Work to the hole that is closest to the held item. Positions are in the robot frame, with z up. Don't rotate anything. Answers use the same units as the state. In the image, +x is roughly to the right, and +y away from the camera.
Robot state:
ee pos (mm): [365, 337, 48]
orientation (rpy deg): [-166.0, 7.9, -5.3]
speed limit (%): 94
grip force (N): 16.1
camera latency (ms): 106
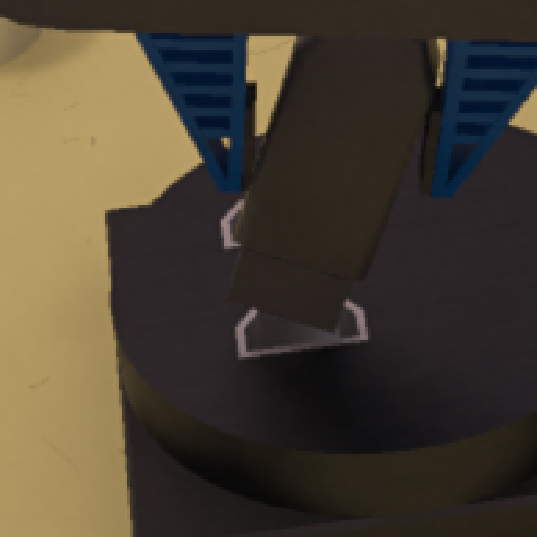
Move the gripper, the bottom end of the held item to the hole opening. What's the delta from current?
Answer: [2, 0, -5]
